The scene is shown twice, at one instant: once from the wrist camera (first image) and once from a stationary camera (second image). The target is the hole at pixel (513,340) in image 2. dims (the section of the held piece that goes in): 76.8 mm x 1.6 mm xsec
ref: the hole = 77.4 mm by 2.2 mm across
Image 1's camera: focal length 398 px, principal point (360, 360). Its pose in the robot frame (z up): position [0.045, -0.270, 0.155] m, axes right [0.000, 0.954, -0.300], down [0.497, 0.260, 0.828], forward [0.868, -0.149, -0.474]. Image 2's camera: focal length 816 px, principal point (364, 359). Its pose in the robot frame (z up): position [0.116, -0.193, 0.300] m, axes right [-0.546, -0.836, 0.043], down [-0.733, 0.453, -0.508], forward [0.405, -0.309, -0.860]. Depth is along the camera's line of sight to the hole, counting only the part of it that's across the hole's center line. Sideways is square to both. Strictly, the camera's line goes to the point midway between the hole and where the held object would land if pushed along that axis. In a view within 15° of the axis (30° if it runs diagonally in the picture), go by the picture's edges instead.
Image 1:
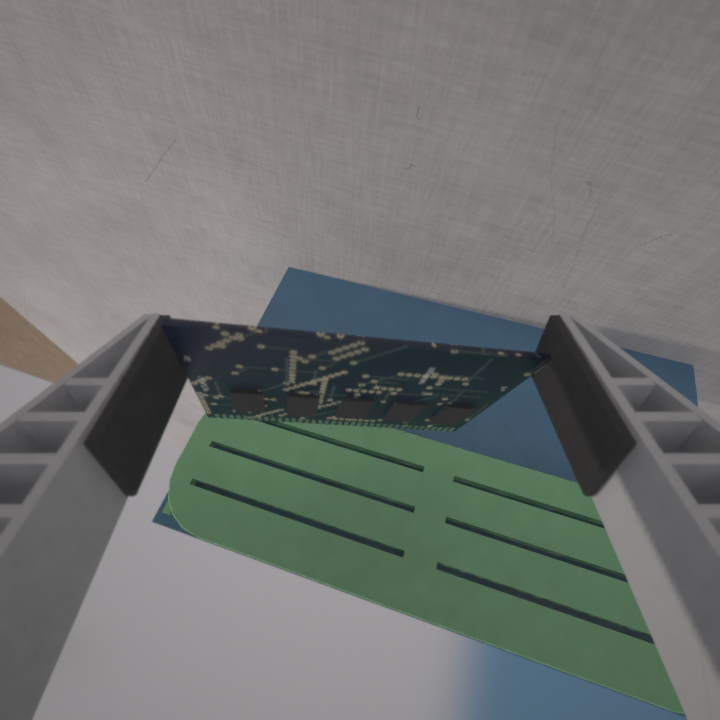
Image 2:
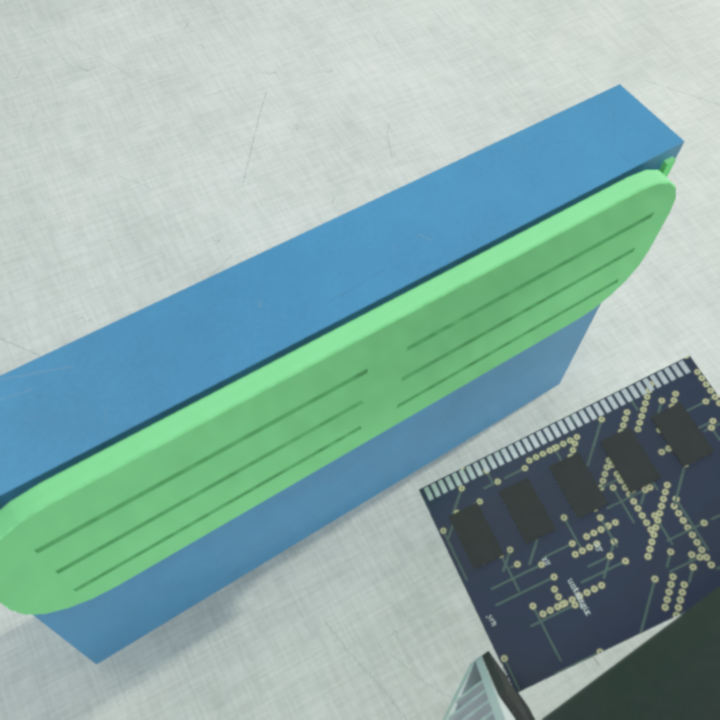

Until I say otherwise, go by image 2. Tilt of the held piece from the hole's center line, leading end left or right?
Right
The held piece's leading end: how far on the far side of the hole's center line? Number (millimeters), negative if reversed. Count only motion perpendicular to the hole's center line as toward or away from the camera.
-5.0
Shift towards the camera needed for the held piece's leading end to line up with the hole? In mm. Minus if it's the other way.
-5.0
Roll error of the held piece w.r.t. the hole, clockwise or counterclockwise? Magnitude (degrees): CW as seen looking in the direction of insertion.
Counterclockwise, 17 degrees
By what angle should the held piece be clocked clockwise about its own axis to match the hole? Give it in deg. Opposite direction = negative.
+17
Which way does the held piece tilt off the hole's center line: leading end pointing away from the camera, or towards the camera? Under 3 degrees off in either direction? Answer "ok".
Away
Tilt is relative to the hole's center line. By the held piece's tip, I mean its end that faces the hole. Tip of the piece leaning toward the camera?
No
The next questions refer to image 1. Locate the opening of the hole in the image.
(322, 438)
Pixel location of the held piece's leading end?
(337, 422)
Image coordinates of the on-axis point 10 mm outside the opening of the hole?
(319, 428)
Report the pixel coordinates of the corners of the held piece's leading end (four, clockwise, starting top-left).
(215, 412), (449, 426), (450, 431), (214, 418)
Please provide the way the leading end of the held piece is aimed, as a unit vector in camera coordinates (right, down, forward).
[-0.17, 0.44, 0.88]
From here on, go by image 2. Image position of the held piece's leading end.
(553, 423)
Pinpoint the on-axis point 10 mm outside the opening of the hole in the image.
(536, 367)
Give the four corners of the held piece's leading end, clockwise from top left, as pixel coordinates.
(424, 486), (683, 357), (682, 360), (425, 488)
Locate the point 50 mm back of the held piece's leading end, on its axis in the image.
(660, 607)
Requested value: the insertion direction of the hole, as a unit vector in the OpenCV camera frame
[-0.55, -0.73, 0.41]
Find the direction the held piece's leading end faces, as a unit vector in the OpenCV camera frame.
[-0.38, -0.80, 0.46]
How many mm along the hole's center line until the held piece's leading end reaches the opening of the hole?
25.7 mm
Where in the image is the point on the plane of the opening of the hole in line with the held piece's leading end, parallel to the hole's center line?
(491, 350)
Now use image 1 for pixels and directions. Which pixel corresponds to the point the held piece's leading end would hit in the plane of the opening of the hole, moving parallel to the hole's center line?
(341, 447)
